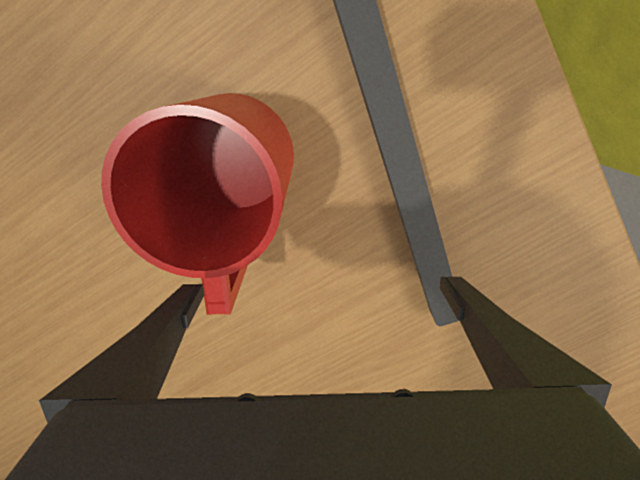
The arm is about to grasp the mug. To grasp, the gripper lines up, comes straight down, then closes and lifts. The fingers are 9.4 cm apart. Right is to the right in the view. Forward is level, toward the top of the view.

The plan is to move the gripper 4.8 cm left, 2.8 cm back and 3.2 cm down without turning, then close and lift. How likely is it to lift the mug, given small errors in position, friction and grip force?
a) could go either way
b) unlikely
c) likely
c
